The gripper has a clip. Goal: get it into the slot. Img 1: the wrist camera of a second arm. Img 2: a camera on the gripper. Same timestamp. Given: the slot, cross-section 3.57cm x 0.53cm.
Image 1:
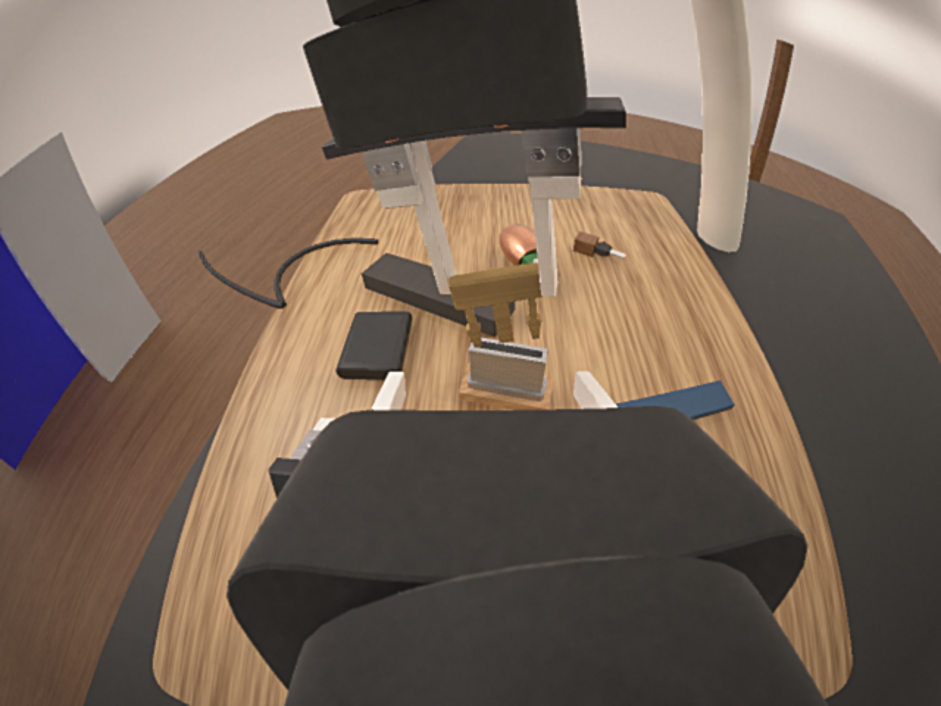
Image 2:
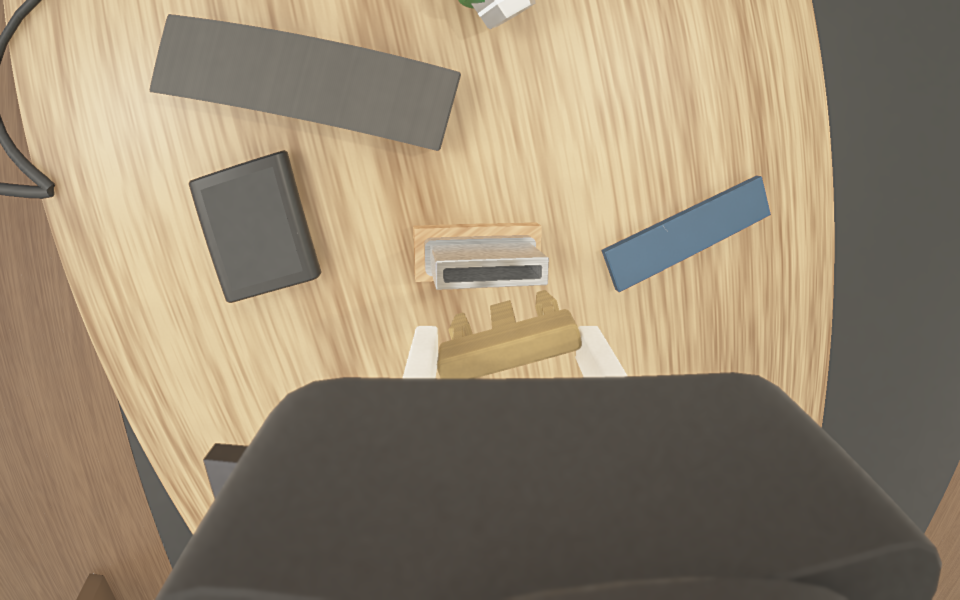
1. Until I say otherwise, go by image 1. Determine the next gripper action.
Tilt the clip's rear end 9° to the right, pivoting on its leading end. Roll it 16° clockwise, as seen from its rear end. Shift the clip 1.3 mm to the right and 7.8 mm further from the camera. Then push it straight in.
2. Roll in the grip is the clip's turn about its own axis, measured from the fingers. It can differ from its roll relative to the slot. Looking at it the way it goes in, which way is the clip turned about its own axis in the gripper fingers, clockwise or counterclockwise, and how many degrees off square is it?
16° counterclockwise
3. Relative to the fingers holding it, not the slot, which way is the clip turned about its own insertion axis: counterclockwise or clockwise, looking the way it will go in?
Counterclockwise
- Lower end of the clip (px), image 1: (506, 339)
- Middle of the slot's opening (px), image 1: (508, 349)
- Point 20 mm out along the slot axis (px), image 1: (509, 321)
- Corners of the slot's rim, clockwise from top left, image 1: (476, 339), (543, 351), (541, 358), (474, 347)
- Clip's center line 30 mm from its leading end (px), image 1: (497, 290)
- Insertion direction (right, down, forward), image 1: [0.04, 0.66, 0.75]
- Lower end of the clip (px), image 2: (501, 308)
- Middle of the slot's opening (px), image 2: (493, 273)
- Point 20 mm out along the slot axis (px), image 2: (505, 290)
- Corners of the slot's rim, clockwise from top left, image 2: (443, 268), (542, 264), (541, 278), (443, 283)
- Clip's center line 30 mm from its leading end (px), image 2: (507, 343)
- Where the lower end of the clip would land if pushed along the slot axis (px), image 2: (493, 294)
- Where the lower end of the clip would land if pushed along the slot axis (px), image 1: (505, 360)
